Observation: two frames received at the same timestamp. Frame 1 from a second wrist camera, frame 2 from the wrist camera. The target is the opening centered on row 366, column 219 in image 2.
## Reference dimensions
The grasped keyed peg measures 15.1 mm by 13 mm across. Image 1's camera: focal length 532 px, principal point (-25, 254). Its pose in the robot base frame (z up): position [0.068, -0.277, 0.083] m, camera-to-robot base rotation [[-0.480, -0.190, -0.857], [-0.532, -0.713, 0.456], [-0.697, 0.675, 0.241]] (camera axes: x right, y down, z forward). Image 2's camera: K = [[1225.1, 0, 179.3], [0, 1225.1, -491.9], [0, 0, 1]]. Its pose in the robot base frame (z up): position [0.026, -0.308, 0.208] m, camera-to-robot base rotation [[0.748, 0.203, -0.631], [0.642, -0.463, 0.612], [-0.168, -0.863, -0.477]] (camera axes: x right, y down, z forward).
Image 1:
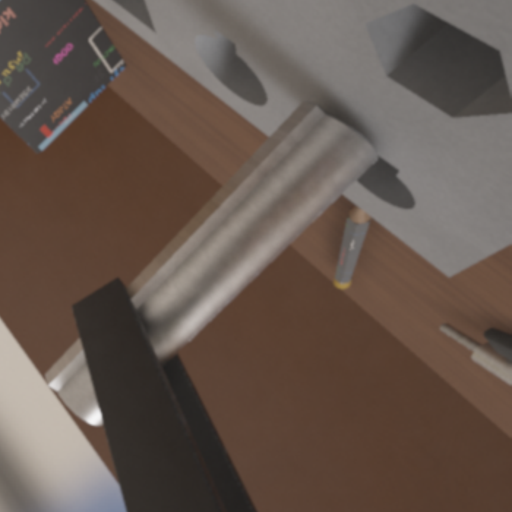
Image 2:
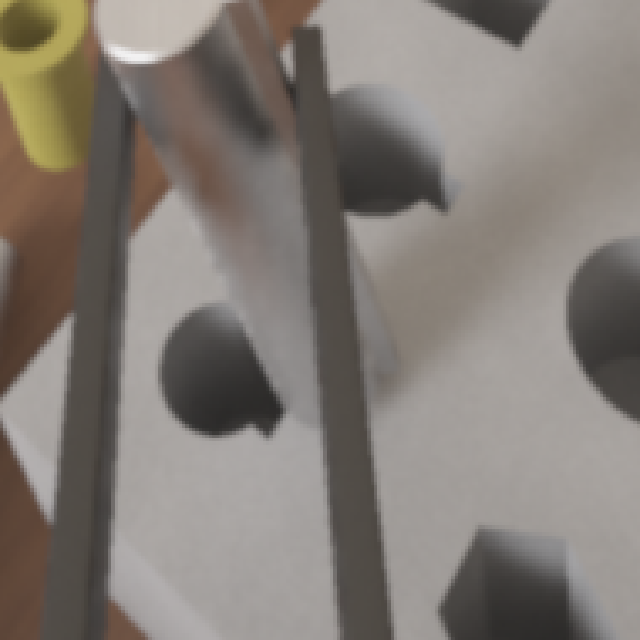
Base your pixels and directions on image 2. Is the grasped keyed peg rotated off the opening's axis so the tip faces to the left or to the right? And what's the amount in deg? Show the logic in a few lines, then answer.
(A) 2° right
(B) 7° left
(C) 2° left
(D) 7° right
Tip at (327, 368)
50 mm back along its center line: (205, 102)
If it were straight, that would be at (271, 100)
The difference has a component of 64.3 px to the left
At about 10.14 px/mm, that's 64.3 / 10.14 = 6.3 mm
Its rear end leans asin(6.3 / 50) = 7° that way, so its tip points to the right
Answer: D
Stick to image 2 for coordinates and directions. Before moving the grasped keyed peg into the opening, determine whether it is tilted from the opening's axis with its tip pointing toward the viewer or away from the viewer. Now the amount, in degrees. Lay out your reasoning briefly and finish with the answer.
Tip at (327, 368)
50 mm back along its center line: (205, 102)
If it were straight, that would be at (271, 100)
The difference has a component of 20.0 px away from the viewer
At about 9.09 px/mm, that's 20.0 / 9.09 = 2.2 mm
Its rear end leans asin(2.2 / 50) = 3° that way, so its tip points toward the viewer
Answer: toward, 3°
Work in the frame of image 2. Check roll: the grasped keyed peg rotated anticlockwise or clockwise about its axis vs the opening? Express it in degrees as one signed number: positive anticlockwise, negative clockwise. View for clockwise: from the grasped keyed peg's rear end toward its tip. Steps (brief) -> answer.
Across its tip, its midline runs from (269, 378) to (386, 359)
Matched to the opening, that would run from (280, 334) to (378, 405)
So it's rolled about 40° anticlockwise
Answer: +40
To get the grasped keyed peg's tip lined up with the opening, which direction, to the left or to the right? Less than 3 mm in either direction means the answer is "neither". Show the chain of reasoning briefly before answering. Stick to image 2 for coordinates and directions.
Tip at (327, 368), opening at (219, 366)
Gap along the axis ≈ 1.0 mm
Pushed straight in, it lands at (328, 373)
Its miss has a component of 105.0 px to the right
Scale that way ≈ 8.45 px/mm
Offset = 105.0 / 8.45 = 12.4 mm
Answer: left
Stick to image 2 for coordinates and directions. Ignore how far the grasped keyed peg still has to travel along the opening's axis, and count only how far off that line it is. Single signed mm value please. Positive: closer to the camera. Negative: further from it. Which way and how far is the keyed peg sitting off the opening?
4.3
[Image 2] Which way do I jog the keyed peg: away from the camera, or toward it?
away
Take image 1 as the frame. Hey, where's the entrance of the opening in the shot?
(375, 178)
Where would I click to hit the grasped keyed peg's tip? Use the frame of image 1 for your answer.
(342, 133)
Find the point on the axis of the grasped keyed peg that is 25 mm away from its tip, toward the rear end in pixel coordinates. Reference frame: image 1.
(229, 247)
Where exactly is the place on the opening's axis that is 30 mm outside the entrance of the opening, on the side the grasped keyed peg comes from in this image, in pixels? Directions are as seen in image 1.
(234, 292)
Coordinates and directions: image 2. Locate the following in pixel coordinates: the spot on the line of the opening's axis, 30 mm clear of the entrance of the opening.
(176, 220)
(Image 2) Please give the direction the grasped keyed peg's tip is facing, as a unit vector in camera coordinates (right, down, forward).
[0.30, 0.84, 0.45]
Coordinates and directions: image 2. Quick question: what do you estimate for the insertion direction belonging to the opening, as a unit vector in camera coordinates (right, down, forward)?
[0.17, 0.86, 0.48]
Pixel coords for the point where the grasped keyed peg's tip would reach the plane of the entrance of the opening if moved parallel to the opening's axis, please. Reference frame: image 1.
(348, 129)
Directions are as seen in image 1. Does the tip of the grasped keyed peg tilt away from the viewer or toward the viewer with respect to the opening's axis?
toward
